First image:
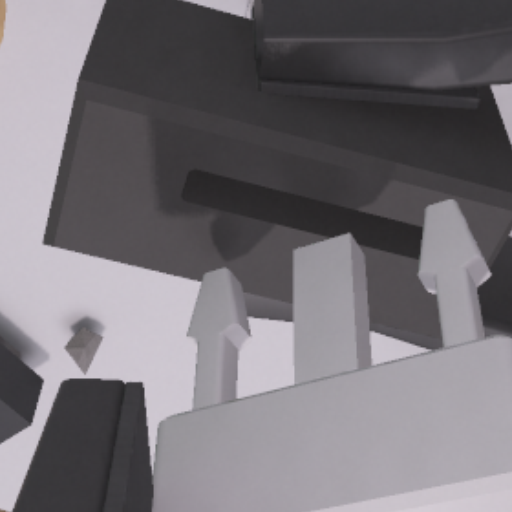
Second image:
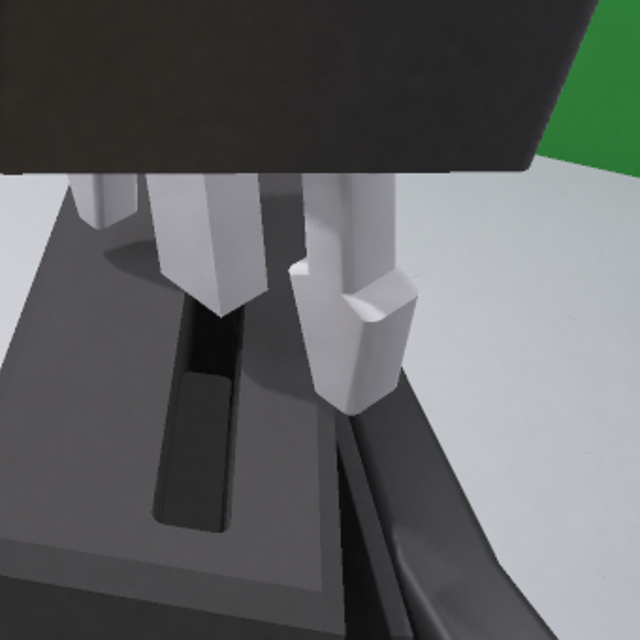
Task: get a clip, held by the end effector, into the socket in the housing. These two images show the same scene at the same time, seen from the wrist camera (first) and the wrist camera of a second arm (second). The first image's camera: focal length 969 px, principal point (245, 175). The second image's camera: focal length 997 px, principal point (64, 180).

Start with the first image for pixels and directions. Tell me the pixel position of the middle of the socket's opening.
(328, 220)

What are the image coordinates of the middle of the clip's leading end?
(329, 249)

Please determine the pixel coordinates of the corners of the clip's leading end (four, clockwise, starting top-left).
(201, 274), (454, 197), (466, 222), (218, 294)

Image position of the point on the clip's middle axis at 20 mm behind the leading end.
(334, 397)

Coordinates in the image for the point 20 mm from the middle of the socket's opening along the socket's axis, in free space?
(335, 335)

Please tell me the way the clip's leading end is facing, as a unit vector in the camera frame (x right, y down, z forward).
[0.03, -0.71, 0.70]

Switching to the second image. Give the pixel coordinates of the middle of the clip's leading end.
(213, 286)

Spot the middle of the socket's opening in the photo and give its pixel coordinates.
(210, 343)

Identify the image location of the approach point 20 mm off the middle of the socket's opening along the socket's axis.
(234, 114)

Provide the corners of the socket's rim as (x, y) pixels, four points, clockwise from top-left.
(196, 215), (250, 221), (229, 535), (150, 522)

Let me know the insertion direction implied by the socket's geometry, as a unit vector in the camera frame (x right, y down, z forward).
[-0.01, 0.86, 0.52]

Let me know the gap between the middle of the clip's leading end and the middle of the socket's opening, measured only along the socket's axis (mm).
5.4

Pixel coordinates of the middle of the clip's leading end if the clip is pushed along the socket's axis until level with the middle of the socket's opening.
(208, 342)

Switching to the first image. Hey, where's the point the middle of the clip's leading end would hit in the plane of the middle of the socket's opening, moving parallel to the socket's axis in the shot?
(327, 221)

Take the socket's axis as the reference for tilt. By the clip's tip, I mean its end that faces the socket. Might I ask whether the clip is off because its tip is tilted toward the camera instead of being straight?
Yes

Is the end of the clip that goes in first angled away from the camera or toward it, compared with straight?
toward

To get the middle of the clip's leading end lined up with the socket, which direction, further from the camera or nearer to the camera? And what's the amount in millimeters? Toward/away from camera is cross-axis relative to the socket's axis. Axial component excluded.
0.1 mm nearer

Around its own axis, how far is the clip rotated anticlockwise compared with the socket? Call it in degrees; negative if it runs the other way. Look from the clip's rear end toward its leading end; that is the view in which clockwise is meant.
43

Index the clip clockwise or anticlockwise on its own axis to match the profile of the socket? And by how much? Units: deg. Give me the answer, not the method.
43° clockwise

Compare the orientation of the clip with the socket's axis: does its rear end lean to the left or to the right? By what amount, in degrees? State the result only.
1° left

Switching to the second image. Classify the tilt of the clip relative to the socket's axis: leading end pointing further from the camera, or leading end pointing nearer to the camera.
Further

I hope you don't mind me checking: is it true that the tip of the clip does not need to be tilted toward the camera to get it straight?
No
